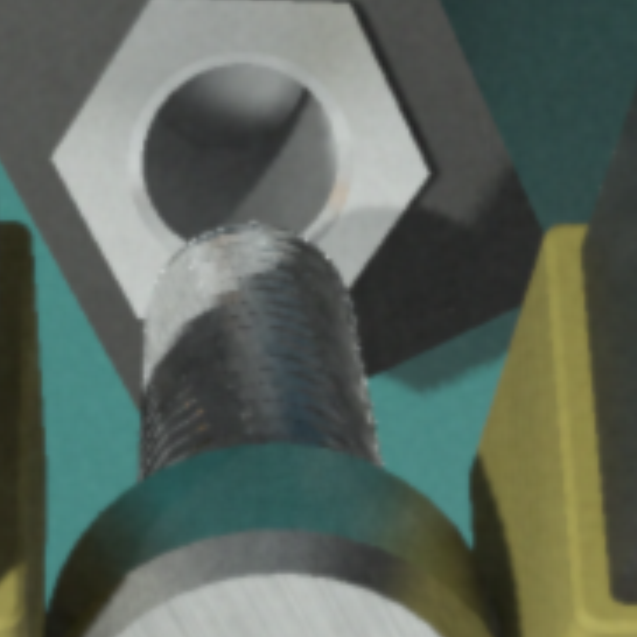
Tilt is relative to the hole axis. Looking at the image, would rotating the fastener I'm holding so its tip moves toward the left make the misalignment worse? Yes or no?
No
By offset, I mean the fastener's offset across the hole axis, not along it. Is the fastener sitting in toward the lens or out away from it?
out
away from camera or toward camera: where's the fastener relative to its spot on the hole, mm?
away from camera, 6.8 mm
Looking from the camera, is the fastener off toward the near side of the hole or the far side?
Far side
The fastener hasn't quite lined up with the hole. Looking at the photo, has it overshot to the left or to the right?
It has overshot to the left.
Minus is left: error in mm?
-1.6 mm
